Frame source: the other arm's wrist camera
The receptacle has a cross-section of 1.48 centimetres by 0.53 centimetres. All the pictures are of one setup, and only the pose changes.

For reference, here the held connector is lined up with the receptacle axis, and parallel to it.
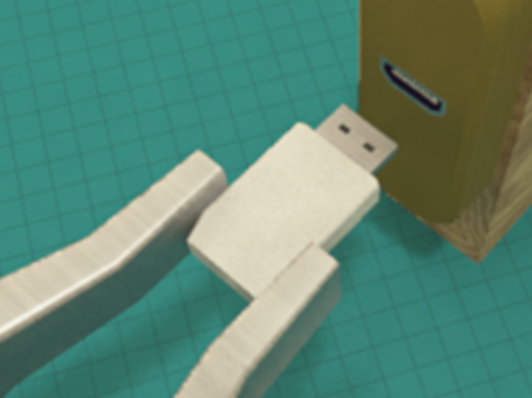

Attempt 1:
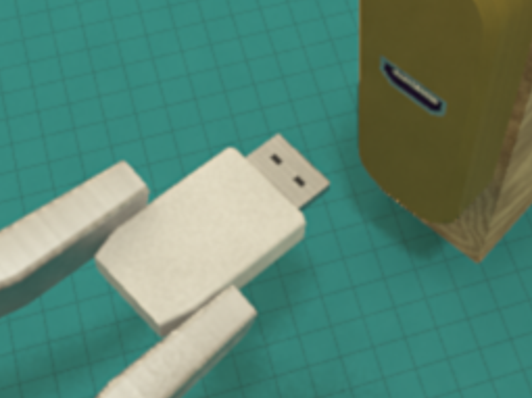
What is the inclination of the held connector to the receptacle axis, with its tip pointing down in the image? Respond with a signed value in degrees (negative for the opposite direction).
+6.2

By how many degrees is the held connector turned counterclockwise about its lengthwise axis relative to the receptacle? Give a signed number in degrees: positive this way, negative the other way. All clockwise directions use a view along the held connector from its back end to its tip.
-3.0

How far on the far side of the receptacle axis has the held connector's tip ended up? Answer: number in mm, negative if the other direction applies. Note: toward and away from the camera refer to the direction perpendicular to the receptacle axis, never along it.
-1.4

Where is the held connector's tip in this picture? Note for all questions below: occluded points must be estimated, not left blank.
[304, 163]

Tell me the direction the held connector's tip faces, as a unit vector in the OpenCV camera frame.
[0.69, -0.59, 0.42]

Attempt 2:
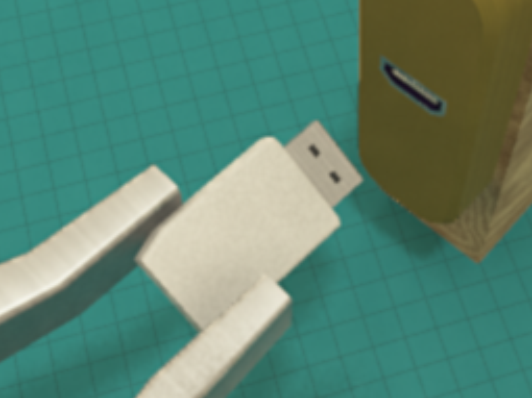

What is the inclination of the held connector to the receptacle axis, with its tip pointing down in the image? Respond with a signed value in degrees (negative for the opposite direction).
+2.7

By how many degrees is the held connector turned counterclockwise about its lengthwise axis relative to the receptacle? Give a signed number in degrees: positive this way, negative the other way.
-33.1

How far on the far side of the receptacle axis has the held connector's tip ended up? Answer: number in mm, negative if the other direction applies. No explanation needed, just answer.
-4.5

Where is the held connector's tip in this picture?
[336, 150]

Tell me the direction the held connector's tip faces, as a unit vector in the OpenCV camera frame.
[0.68, -0.65, 0.33]

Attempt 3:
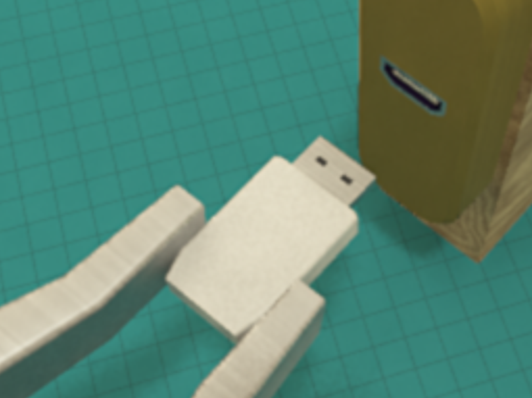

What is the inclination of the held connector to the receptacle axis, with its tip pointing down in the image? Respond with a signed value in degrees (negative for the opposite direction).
-1.2

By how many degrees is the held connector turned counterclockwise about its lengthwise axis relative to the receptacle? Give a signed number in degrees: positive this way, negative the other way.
+0.2

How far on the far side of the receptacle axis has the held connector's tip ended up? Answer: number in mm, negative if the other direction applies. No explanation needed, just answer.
+1.9

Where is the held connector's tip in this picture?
[348, 161]

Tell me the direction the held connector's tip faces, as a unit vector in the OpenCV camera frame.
[0.63, -0.69, 0.36]

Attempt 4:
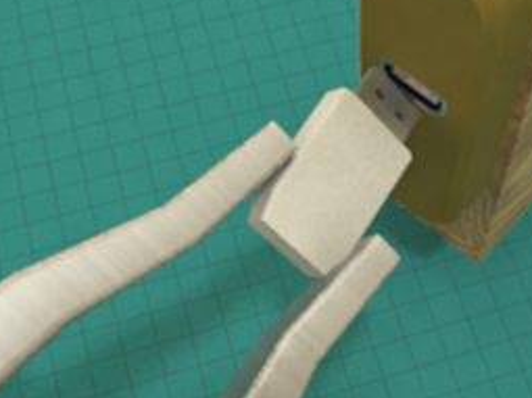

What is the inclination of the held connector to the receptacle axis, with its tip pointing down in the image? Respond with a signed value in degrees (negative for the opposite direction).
-10.1

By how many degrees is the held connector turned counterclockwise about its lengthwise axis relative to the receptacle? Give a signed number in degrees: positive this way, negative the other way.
-40.0

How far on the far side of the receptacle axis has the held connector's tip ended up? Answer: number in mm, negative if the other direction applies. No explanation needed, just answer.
+4.2

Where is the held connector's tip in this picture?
[393, 91]

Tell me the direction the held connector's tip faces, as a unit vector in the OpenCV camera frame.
[0.49, -0.78, 0.39]
